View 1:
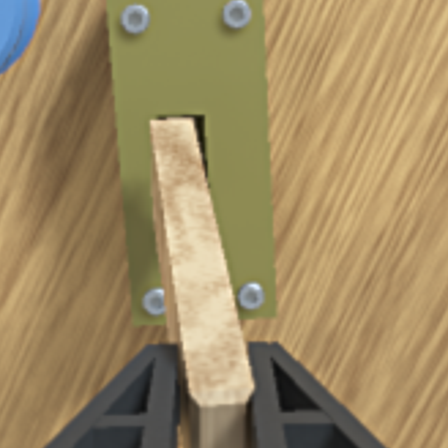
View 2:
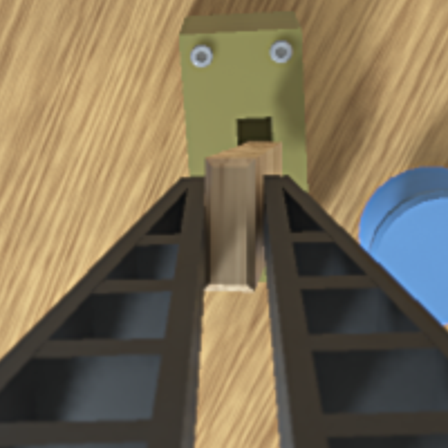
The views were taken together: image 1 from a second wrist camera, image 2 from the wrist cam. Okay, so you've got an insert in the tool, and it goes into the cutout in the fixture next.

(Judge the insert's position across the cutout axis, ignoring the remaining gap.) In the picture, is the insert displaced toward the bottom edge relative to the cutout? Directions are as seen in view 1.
No
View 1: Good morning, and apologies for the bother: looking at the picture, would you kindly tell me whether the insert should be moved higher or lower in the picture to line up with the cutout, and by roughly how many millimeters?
Lower, by 3 mm
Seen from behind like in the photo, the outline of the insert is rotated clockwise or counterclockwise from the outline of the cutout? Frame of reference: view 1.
clockwise
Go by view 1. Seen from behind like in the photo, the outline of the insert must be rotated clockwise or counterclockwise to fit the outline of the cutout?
counterclockwise
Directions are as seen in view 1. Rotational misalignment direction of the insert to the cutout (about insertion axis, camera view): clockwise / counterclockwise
clockwise
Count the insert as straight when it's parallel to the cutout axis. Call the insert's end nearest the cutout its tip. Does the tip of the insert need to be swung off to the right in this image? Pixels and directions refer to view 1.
Yes.
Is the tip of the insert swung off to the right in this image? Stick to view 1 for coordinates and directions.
No.
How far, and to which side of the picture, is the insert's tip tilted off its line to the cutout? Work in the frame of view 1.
6° to the left
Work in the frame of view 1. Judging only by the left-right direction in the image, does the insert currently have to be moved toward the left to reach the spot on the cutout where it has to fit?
No
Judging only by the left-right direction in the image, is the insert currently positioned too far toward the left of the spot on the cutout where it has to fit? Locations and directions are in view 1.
Yes
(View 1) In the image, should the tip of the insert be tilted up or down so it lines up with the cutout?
down
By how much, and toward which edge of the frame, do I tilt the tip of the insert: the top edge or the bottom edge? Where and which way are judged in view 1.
17° toward the bottom edge
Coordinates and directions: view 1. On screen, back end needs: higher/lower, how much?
Higher, 17°
